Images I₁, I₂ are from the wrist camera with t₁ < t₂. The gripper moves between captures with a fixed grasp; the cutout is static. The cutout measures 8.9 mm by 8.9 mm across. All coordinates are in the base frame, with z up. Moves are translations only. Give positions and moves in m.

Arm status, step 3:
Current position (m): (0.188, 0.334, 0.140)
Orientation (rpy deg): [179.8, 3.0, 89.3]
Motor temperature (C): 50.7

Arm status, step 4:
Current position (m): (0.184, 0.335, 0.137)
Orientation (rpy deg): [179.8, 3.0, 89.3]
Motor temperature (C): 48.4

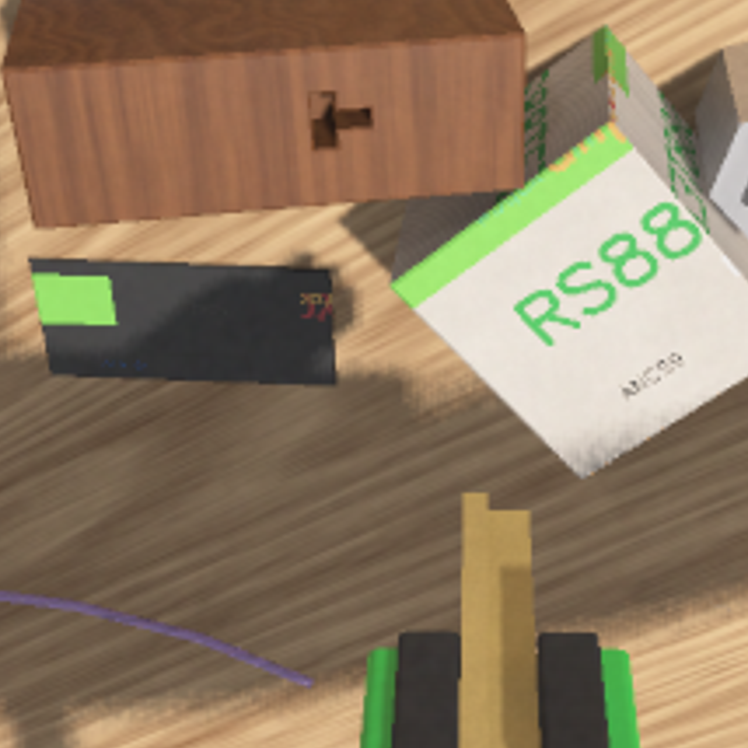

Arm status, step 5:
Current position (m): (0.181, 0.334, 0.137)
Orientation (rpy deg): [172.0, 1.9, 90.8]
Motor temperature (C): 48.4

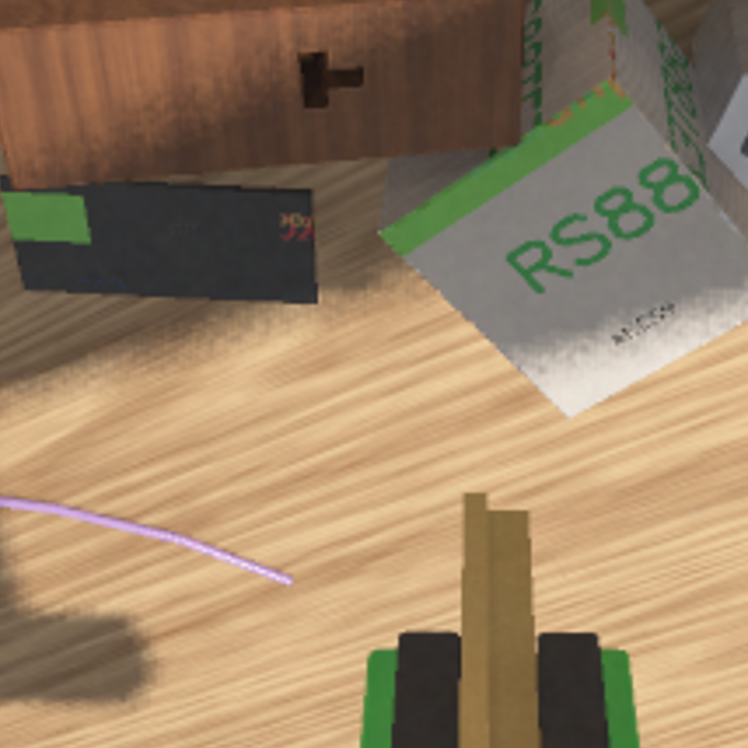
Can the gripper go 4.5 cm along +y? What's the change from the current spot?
(0.000, 0.045, 0.000)
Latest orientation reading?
[172.0, 1.9, 90.8]
